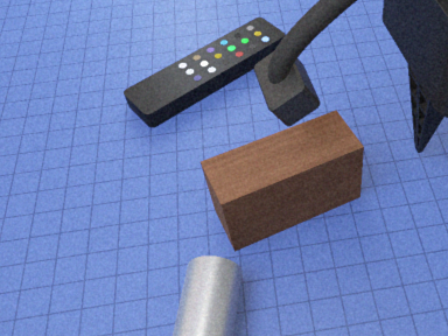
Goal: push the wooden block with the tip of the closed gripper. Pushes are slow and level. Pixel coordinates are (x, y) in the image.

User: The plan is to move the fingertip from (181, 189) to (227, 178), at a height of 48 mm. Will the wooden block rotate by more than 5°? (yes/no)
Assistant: no
